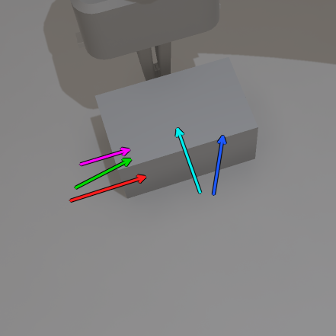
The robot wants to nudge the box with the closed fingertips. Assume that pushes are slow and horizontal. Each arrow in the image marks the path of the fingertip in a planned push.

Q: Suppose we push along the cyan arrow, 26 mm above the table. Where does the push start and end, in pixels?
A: From (200, 192) to (177, 129)

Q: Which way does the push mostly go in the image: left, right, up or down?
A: up

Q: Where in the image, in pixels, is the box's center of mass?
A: (177, 128)

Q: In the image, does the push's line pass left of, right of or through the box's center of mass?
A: Through it

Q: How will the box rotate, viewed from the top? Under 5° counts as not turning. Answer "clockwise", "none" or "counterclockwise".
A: none
